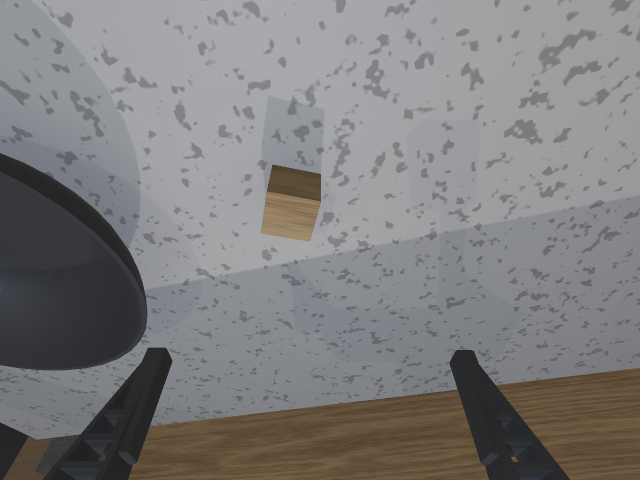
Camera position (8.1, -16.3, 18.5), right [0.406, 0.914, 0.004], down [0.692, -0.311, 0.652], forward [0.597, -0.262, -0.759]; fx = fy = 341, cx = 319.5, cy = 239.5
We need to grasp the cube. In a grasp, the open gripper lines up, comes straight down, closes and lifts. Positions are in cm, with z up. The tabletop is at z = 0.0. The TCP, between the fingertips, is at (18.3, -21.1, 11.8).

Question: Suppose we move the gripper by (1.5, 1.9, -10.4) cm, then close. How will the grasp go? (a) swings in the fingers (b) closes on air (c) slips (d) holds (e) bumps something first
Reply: e
